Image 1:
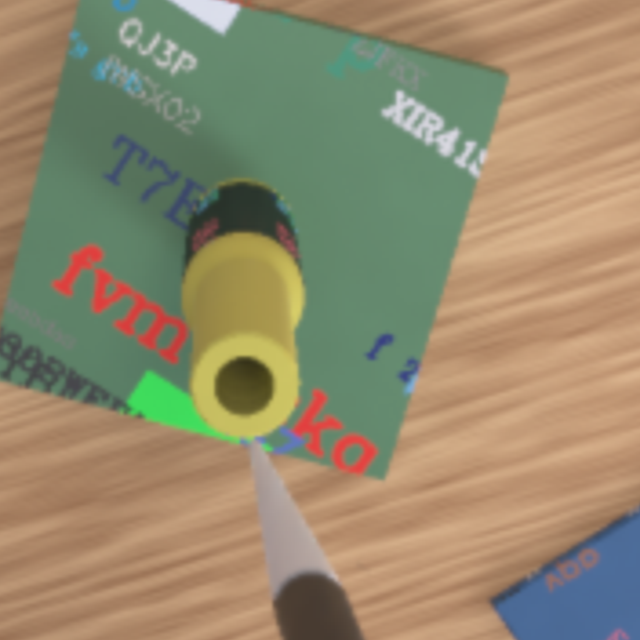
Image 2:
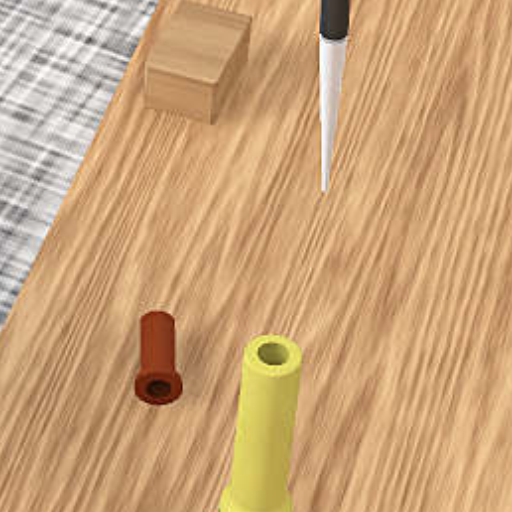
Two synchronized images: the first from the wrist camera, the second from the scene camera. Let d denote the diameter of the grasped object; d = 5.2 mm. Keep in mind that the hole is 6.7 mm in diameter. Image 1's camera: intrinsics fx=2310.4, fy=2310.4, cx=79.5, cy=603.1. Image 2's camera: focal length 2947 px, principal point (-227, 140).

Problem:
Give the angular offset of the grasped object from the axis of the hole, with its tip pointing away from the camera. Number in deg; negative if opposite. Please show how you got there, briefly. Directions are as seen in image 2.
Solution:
If it were straight, the grasped object would be seen about 48° from end-on
It's seen about 44° from end-on
Its back end leans 48 - 44 = 4° towards the camera, so its tip points away from the camera
=> 4

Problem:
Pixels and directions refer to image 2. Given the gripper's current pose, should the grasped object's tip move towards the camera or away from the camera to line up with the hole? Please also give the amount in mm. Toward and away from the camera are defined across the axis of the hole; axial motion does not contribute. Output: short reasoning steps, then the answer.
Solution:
Image 2: tip at (325, 189), hole at (273, 353)
Image 1: tip at (254, 444), hole at (244, 386)
Let g be the gap along the axis, d the offset away from image 2's camera, and s the offset to the right in image 2
s ≈ 6.2 mm
In image 2 it looks 32.6 mm out along the axis: 0.71 g + 0.71 d - 0.01 s = 32.6
In image 1 it looks 0.8 mm across the axis (right is positive): -0.9 d - 0.43 s = 0.8
Solving: g = 49.9 mm, d = -3.9 mm
=> Away, 3.9 mm

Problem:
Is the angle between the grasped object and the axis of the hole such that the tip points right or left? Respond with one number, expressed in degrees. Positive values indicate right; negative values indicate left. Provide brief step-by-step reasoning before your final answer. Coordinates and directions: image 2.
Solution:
Tip at (325, 189)
30 mm back along its center line: (331, 77)
If it were straight, that would be at (339, 70)
The difference has a component of 7.5 px left
At about 5.48 px/mm, that's 7.5 / 5.48 = 1.4 mm
Its back end leans asin(1.4 / 30) = 3° that way, so its tip points right
=> 3
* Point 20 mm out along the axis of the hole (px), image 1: (245, 435)
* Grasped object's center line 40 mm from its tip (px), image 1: (308, 599)
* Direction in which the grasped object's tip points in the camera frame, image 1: [-0.03, -0.34, 0.94]
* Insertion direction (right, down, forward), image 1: [0.06, -0.33, 0.94]
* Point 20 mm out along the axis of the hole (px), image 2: (281, 283)
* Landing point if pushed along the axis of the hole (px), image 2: (302, 371)
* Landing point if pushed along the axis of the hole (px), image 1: (250, 320)
